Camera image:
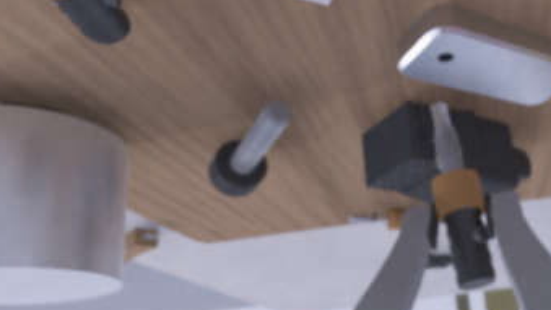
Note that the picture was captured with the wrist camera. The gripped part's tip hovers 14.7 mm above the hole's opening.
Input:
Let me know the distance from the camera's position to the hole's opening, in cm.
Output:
16.9 cm
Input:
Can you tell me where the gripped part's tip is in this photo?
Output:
(438, 106)
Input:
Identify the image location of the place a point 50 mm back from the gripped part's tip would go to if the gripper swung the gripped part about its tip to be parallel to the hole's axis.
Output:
(461, 277)
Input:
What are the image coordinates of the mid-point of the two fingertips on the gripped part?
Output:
(461, 204)
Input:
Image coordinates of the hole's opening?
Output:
(445, 57)
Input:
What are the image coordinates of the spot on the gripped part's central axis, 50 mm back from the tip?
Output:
(474, 272)
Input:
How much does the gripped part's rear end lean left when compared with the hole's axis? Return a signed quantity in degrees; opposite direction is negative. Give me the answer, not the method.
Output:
-4
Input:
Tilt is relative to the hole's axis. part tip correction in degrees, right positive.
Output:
4
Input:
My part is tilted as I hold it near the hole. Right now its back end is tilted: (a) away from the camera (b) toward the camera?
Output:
b
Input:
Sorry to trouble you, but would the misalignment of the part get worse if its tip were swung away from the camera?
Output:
Yes
